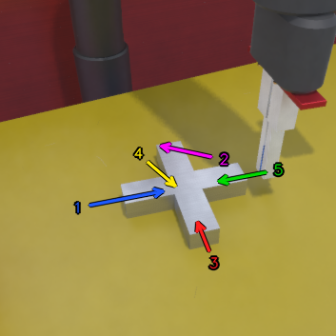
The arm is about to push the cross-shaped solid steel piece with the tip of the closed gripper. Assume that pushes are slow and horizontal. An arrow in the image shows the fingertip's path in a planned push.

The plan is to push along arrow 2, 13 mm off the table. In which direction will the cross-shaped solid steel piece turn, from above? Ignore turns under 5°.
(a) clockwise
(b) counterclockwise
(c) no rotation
b
